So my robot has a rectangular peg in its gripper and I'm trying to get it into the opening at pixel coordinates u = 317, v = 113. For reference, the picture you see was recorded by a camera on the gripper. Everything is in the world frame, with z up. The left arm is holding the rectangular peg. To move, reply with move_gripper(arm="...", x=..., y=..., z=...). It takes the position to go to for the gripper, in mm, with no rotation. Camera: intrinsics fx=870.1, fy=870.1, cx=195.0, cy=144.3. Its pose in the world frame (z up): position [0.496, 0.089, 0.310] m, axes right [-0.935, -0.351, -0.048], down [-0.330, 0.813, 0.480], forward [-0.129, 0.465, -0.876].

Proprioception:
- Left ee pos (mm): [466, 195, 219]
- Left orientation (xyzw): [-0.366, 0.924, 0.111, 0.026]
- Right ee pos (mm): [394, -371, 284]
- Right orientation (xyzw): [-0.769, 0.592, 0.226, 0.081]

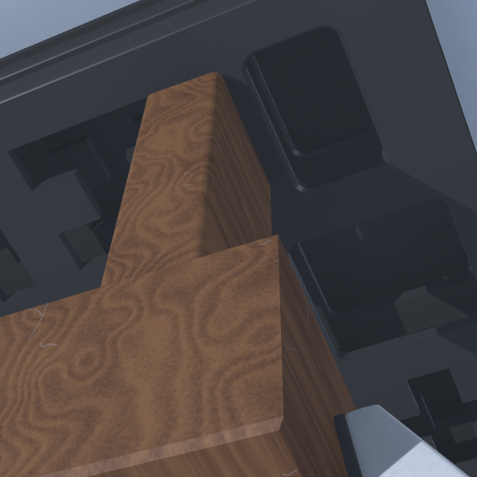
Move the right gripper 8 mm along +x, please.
move_gripper(arm="right", x=402, y=-371, z=284)
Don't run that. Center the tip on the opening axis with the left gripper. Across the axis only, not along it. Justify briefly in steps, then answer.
Now at [466, 195, 219]
Move by [-22, -18, 0]
x: 466 - 22 = 444
y: 195 - 18 = 177
z: 219 + 0 = 219
=> move_gripper(arm="left", x=444, y=177, z=219)
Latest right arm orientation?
[-0.769, 0.592, 0.226, 0.081]
